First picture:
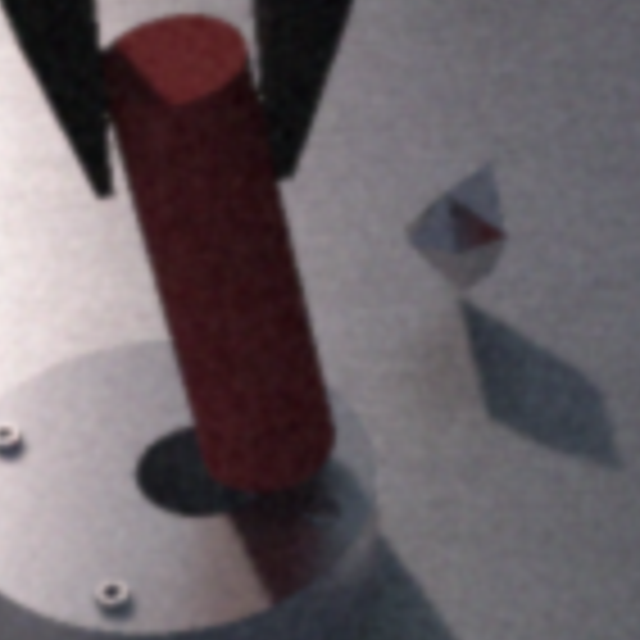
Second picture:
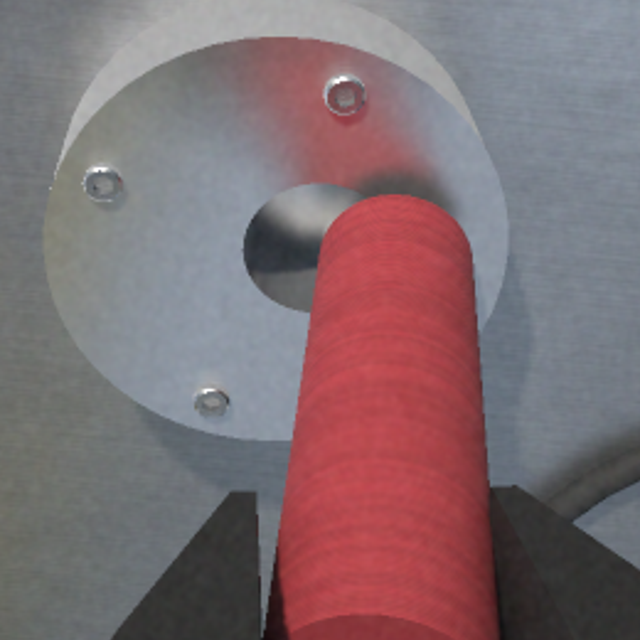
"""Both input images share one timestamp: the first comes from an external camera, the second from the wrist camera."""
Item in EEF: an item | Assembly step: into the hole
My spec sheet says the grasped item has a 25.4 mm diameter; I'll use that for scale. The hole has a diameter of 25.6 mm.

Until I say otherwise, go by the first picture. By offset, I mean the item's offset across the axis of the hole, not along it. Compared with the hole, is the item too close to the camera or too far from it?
Too far
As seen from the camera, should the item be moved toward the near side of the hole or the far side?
near
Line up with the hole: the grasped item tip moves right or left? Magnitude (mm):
Left, 13 mm
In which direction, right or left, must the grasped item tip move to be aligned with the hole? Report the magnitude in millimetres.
Left, 13 mm
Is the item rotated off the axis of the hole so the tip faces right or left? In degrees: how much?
Right, 8.0 degrees
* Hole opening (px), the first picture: (203, 470)
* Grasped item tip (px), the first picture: (269, 444)
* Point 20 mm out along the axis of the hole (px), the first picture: (197, 391)
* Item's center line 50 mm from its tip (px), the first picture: (218, 242)
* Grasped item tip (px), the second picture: (395, 261)
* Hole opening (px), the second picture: (317, 249)
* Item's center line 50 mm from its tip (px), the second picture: (388, 454)
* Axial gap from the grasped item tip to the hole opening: 5 mm
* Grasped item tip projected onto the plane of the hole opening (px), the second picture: (391, 247)
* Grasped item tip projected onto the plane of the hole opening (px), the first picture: (270, 462)
